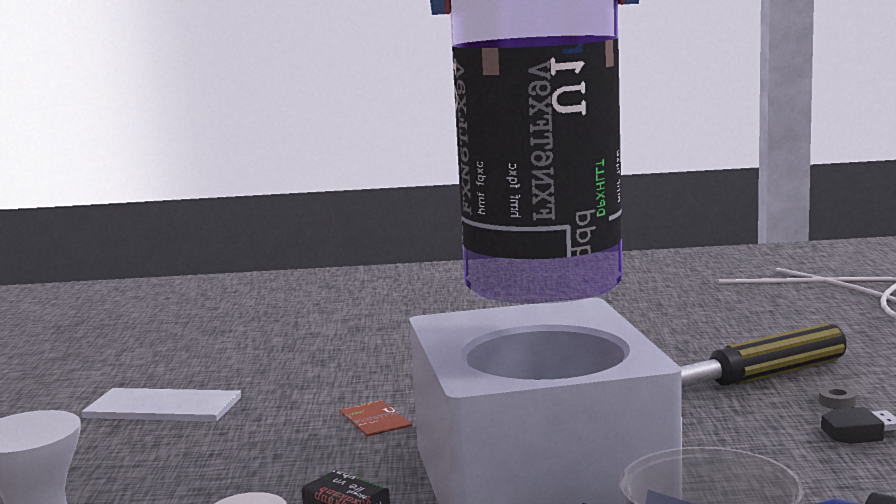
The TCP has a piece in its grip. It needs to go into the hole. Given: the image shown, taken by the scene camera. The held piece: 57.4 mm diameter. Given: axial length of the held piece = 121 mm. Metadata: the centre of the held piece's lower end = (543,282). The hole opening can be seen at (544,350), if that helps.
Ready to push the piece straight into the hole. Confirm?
Yes. It's lined up and straight, so slide it straight in.
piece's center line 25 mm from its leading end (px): (540,215)
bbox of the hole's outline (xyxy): [466, 326, 624, 377]
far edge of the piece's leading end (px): (542,264)
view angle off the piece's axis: 74°
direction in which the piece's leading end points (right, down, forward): [0.05, 0.97, 0.24]
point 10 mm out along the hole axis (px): (543,324)
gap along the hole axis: 26 mm
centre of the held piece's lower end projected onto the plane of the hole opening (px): (545,350)
